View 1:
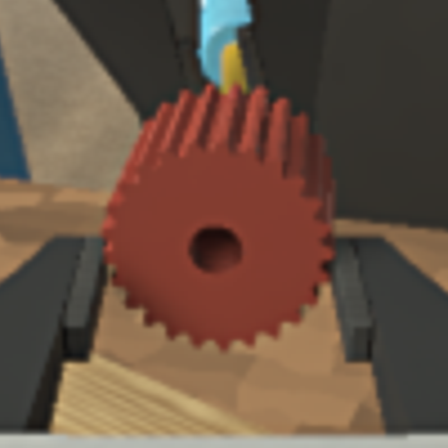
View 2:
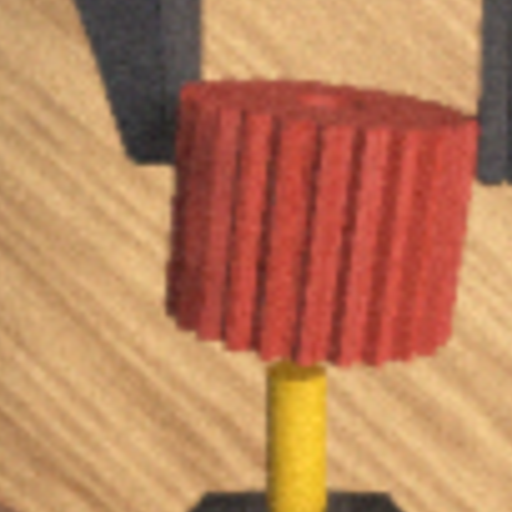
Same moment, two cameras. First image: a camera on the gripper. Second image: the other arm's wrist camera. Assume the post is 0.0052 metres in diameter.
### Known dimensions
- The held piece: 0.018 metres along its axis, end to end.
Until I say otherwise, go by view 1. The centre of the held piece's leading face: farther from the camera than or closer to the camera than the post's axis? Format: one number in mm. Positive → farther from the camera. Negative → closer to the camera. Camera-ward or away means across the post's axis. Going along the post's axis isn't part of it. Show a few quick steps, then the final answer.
View 1: leading end at (230, 180), post at (245, 192)
View 2: leading end at (307, 316), post at (296, 369)
Let g be the gap along the axis, d the offset away from view 1's camera, and s the offset to the right in view 1
s ≈ -1.7 mm
In view 1 it looks -1.4 mm out along the axis: 0.36 g + 0.93 d + 0.02 s = -1.4
In view 2 it looks 4.3 mm out along the axis: 0.93 g + 0.37 d + 0.07 s = 4.3
Solving: g = 6.3 mm, d = -3.9 mm
Answer: -3.9
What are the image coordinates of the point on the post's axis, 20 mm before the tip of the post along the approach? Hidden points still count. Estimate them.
(250, 262)
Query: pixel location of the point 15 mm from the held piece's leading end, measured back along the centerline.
(218, 238)
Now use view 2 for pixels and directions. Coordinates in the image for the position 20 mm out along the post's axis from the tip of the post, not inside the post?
(296, 141)
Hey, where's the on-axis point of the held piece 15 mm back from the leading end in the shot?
(327, 135)
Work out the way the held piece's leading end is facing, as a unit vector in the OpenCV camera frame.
[-0.10, 0.92, 0.37]
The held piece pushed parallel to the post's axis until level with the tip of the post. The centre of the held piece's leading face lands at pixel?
(307, 388)
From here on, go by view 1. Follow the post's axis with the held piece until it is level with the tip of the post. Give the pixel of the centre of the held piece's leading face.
(230, 161)
